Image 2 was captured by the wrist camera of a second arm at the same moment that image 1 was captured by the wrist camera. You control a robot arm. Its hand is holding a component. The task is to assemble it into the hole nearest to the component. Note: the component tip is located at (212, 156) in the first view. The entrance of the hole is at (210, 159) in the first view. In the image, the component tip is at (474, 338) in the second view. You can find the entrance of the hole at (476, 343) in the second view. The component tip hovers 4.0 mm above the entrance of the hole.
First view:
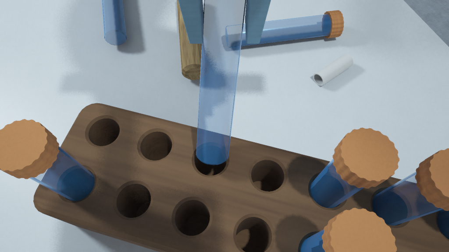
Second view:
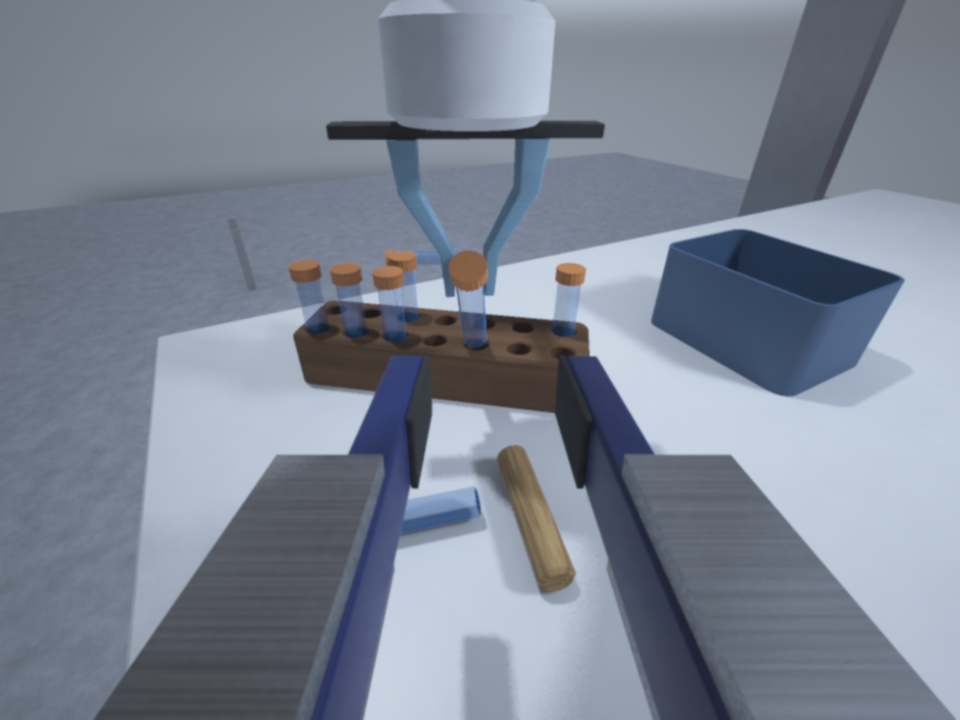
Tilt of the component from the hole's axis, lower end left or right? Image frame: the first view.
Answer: Left

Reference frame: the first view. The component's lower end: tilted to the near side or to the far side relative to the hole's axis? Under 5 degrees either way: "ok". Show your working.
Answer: If it were straight, the component would be seen about 21° from end-on
It's seen about 55° from end-on
Its tail end leans 55 - 21 = 34° to the far side, so its lower end points to the near side
=> Near side
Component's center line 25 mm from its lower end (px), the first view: (216, 109)
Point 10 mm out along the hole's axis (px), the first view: (209, 151)
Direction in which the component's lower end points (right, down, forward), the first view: [-0.09, 0.87, 0.49]
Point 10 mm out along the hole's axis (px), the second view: (476, 330)
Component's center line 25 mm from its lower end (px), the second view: (473, 320)
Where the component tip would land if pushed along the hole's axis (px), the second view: (474, 343)
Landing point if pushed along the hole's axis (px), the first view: (212, 159)
